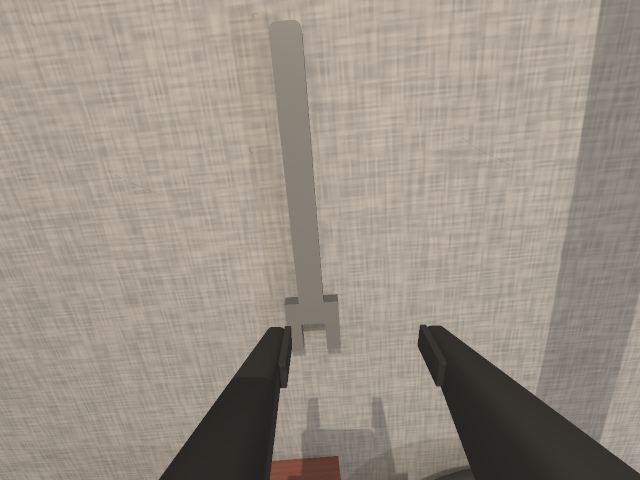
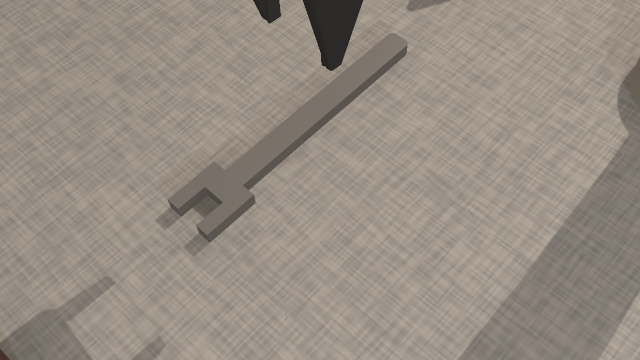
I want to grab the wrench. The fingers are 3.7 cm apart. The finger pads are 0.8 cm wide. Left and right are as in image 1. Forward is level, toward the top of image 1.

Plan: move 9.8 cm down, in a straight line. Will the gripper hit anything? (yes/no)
yes

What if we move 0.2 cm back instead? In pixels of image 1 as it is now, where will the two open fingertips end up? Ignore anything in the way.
[292, 342] and [417, 341]
